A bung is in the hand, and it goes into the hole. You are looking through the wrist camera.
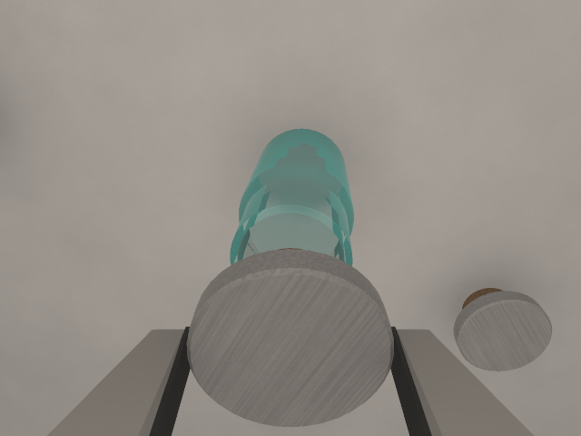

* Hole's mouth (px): (290, 262)
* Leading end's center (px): (290, 291)
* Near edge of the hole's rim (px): (296, 213)
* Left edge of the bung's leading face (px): (240, 287)
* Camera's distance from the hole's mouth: 13.1 cm
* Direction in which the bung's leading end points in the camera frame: [0.00, -0.44, 0.90]
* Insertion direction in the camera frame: [0.06, -0.41, 0.91]
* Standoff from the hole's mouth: 16.3 mm
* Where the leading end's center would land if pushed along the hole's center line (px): (293, 261)
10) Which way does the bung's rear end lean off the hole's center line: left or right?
Right
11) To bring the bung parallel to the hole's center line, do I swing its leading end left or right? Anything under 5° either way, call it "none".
none
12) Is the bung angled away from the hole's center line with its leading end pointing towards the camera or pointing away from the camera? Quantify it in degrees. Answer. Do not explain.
1° towards
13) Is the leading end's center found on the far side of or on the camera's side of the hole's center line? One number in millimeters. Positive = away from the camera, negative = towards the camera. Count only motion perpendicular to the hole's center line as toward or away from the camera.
-0.4
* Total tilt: 4°
